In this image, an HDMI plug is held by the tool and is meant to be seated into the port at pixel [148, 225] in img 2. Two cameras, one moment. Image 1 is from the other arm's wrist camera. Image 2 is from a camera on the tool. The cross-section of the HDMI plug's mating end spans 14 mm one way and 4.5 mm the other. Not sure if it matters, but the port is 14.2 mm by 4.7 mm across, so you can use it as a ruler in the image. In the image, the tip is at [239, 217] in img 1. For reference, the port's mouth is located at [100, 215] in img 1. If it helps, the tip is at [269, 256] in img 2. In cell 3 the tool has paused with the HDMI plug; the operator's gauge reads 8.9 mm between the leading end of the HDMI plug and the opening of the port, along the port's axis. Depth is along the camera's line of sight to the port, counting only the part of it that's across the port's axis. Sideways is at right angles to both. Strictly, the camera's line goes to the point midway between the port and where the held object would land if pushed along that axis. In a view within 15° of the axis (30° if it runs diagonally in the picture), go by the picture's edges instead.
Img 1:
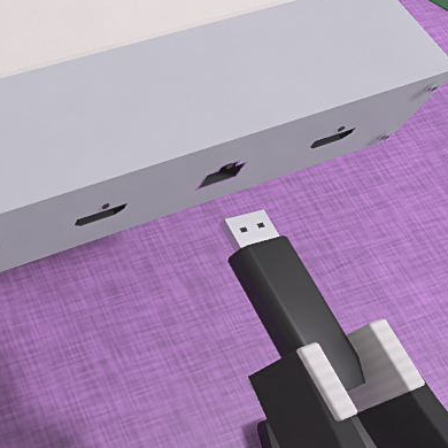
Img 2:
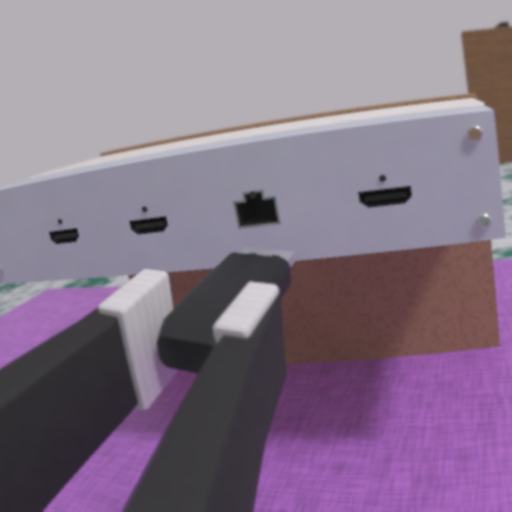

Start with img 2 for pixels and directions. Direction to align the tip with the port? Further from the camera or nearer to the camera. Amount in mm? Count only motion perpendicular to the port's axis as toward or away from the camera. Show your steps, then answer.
Img 2: tip at [269, 256], port at [148, 225]
Img 1: tip at [239, 217], port at [100, 215]
Let g be the gap along the axis, d the offset away from img 2's camera, and s the offset downward in img 2
s ≈ 26.9 mm
In img 2 it looks -24.5 mm out along the axis: 0.58 g + 0.81 d - 0.12 s = -24.5
In img 1 it looks 17.7 mm out along the axis: 0.94 g - 0.01 d + 0.34 s = 17.7
Solving: g = 8.8 mm, d = -32.5 mm
=> further, 32.5 mm

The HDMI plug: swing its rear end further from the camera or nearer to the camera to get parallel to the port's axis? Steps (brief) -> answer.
If it were straight, the HDMI plug would be seen about 27° from end-on
It's seen about 29° from end-on
Its rear end leans 29 - 27 = 2° further from the camera, so its tip points nearer to the camera
=> nearer

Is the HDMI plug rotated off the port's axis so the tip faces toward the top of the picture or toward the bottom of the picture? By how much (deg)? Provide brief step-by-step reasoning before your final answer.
Tip at [269, 256]
30 mm back along its center line: [226, 309]
If it were straight, that would be at [227, 302]
The difference has a component of 5.0 px toward the bottom of the picture
At about 4.7 px/mm, that's 5.0 / 4.7 = 1.1 mm
Its rear end leans asin(1.1 / 30) = 2° that way, so its tip points toward the top of the picture
=> up, 2°

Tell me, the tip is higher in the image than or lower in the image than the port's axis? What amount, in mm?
lower, 26.9 mm

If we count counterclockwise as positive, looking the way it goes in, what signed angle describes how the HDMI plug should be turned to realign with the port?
11°

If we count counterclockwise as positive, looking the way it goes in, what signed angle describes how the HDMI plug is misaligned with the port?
-11°
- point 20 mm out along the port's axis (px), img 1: [138, 286]
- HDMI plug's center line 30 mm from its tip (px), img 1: [298, 320]
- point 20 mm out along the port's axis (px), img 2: [112, 245]
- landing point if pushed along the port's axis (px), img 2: [279, 246]
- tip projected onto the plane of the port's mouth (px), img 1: [221, 190]

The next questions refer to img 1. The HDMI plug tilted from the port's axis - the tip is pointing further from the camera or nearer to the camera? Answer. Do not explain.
nearer

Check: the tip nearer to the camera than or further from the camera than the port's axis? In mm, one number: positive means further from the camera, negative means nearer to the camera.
+30.0

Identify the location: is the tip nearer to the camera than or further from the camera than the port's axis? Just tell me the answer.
further
